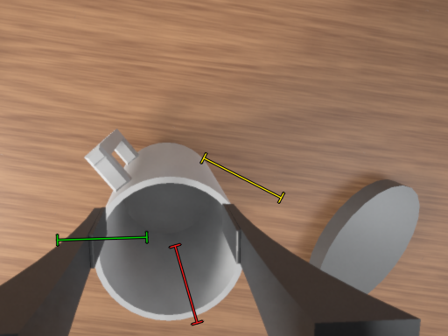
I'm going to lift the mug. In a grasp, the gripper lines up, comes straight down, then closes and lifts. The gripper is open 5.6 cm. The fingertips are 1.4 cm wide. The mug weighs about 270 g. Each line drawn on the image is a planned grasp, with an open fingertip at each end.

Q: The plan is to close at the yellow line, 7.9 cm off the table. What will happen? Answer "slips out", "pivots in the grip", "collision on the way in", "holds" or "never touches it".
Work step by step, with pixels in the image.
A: Open fingertips: [203, 158] and [281, 197]
Way in: clear.
Between the pads: nothing. They close 0.2 cm to the side of it.
Answer: never touches it
